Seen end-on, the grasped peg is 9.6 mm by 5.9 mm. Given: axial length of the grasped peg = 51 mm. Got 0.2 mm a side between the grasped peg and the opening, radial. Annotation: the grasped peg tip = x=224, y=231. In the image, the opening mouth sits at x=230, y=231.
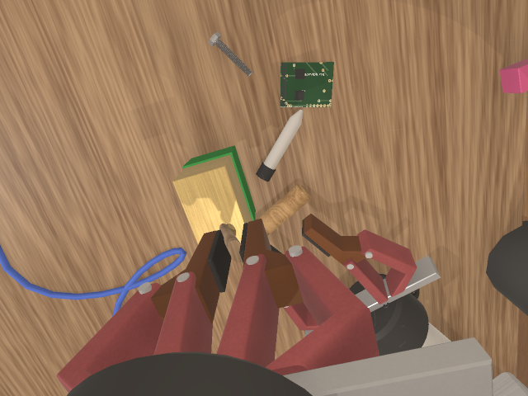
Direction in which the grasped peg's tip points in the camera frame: [-0.21, -0.05, 0.98]
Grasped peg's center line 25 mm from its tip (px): x=229, y=239
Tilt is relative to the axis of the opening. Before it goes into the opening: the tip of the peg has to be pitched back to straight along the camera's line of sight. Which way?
Toward the lens
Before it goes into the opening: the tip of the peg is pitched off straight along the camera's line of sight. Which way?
Away from the lens
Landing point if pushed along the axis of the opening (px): x=226, y=223
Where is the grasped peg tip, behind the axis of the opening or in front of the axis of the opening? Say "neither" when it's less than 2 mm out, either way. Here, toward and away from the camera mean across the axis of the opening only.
In front
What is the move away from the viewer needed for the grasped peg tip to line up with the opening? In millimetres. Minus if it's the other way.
4.6
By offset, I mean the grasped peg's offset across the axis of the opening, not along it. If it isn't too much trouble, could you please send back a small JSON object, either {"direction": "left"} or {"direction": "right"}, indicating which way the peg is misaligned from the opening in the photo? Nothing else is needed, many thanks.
{"direction": "left"}
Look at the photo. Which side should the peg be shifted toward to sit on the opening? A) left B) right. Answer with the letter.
B
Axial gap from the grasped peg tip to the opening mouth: 11.3 mm
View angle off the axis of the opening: 26°
